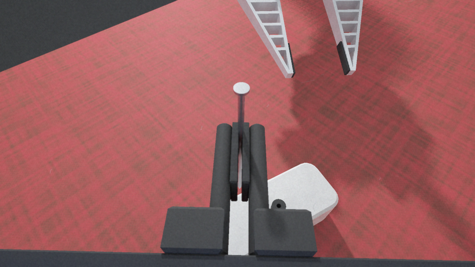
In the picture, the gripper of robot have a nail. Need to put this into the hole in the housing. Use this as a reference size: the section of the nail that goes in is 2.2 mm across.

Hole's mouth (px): (278, 205)
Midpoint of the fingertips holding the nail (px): (240, 134)
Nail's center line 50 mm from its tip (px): (240, 129)
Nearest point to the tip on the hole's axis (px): (285, 189)
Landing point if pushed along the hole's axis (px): (239, 204)

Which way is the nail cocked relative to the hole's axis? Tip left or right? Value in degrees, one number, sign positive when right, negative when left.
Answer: 0
